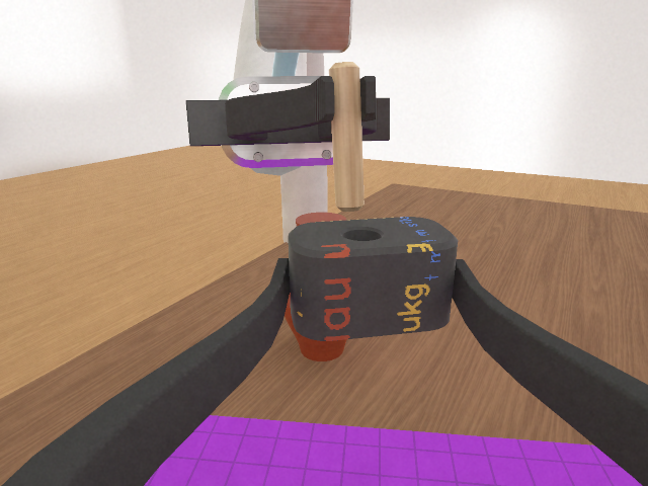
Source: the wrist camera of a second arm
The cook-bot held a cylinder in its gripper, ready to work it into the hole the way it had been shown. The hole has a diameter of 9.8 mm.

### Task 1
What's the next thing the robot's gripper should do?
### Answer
Swing the cylinder's top 3.5 degrees right and 5.3 degrees towards the camera, pivoting on its bottom. Shift the cylinder 3 mm right and 3 mm towards the camera. Then push it straight in.
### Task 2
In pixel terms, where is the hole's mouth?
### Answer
(361, 233)
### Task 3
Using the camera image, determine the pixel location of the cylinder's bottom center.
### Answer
(350, 209)
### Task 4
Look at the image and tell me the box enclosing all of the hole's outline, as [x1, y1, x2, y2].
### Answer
[342, 227, 381, 240]
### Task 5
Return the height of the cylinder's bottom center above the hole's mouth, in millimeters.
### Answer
5
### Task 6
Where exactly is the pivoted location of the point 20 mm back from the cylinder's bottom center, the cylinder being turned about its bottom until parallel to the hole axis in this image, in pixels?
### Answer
(351, 130)
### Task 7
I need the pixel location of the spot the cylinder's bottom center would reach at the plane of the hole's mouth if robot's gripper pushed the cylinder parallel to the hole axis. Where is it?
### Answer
(349, 229)
